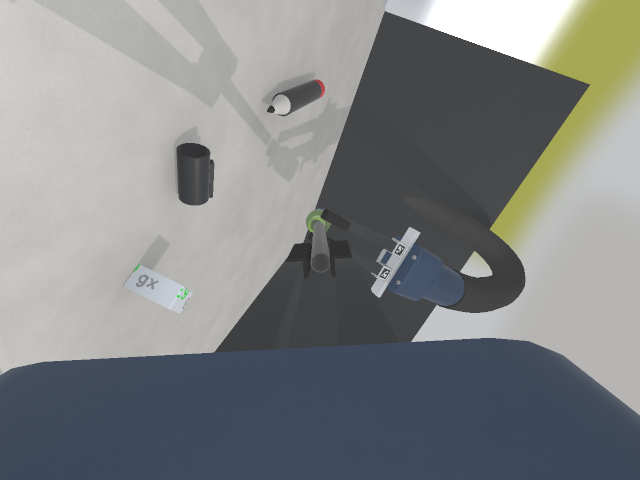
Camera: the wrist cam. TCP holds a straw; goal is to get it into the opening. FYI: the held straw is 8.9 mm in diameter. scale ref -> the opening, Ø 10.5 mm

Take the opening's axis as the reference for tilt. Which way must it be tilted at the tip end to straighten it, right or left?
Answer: right
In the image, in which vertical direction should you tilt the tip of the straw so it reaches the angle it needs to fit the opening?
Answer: Down
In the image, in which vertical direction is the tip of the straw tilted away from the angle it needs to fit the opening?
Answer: Up
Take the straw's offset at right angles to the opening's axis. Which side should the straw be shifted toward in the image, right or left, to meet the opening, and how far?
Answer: Left, 3 mm
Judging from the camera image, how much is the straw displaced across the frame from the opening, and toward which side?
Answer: 3 mm toward the right
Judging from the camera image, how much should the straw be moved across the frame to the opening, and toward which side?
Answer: 3 mm toward the left
